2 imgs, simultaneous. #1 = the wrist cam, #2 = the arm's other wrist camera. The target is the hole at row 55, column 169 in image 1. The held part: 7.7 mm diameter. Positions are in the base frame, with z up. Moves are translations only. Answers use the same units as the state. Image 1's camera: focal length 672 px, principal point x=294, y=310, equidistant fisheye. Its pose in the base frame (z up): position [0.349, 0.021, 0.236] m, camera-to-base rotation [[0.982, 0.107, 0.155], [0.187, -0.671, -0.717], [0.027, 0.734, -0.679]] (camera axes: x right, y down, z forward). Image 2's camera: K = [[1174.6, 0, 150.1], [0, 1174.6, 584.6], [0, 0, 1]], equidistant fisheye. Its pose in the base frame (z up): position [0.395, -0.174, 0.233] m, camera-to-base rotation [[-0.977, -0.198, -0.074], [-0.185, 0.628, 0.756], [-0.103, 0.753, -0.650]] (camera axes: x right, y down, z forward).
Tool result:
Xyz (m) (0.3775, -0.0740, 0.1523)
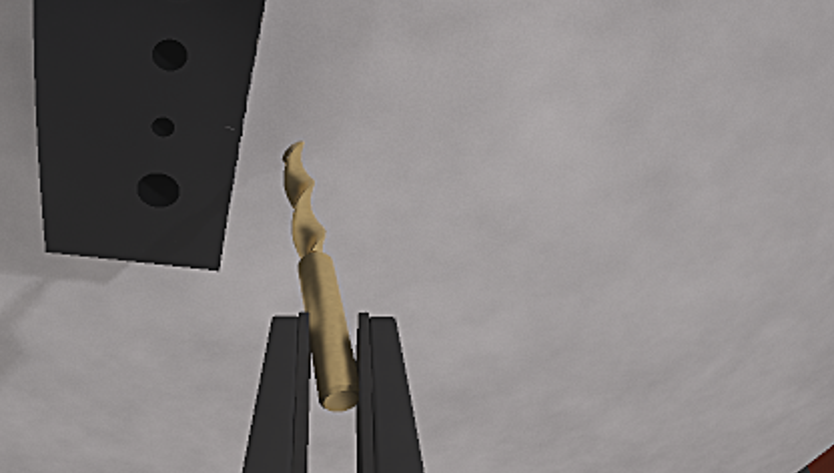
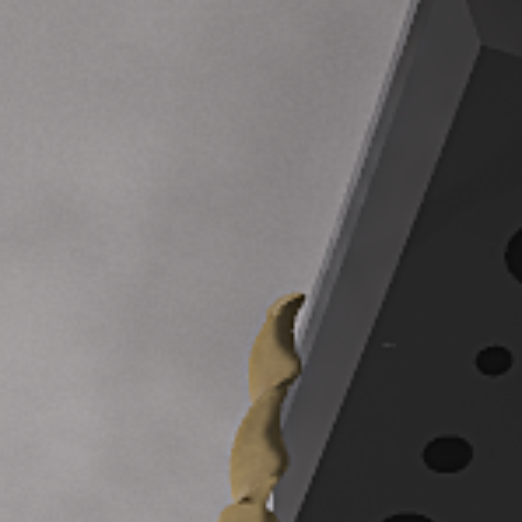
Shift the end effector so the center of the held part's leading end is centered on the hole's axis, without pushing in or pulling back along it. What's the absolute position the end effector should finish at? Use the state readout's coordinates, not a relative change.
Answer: (0.3432, -0.0517, 0.1523)
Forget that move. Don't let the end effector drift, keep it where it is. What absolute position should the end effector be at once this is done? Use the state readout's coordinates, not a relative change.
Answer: (0.3775, -0.0740, 0.1523)
